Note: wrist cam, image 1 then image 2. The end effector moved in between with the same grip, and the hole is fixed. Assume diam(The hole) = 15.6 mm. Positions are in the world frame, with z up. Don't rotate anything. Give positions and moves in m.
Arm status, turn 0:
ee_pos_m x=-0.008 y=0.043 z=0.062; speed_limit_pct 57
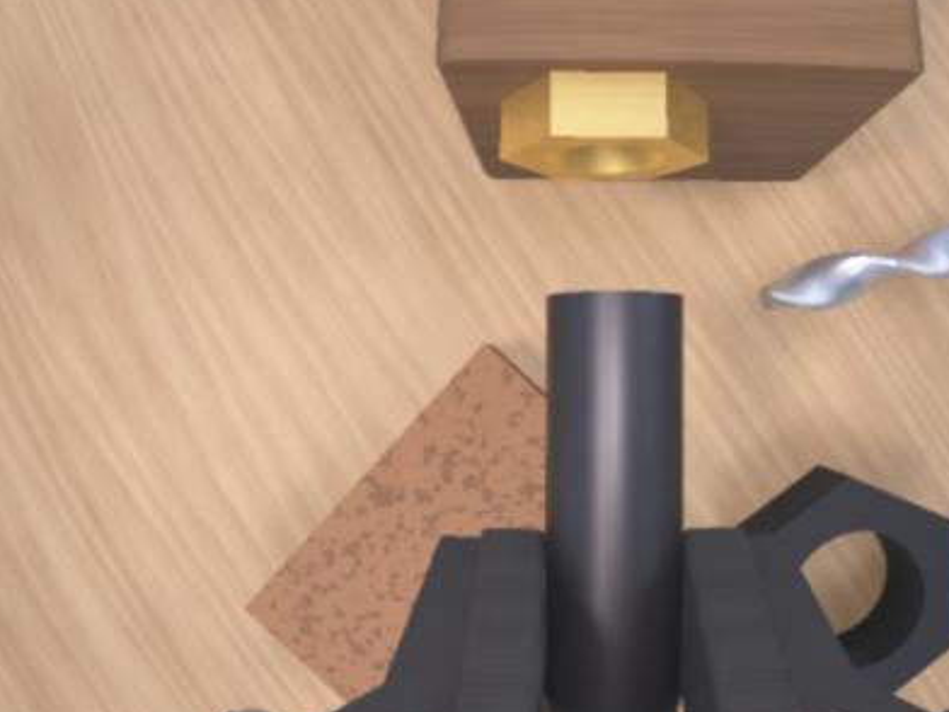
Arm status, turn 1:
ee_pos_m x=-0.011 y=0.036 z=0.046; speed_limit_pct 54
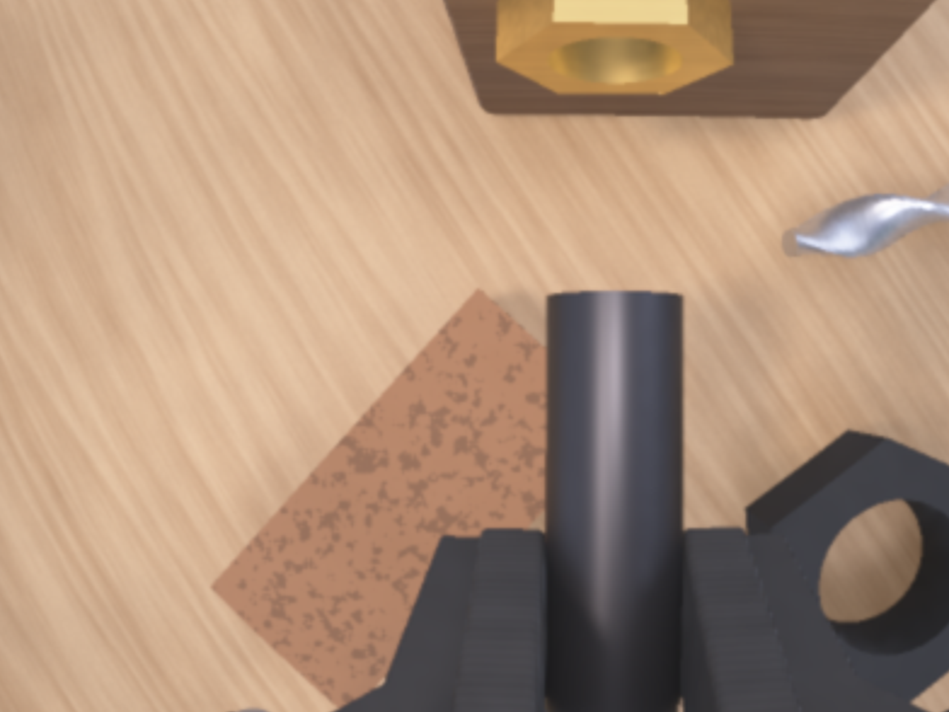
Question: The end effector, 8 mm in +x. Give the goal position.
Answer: x=-0.003 y=0.036 z=0.046
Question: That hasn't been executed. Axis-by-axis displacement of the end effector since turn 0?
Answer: x=-0.003 y=-0.007 z=-0.016
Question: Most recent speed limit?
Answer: 54%
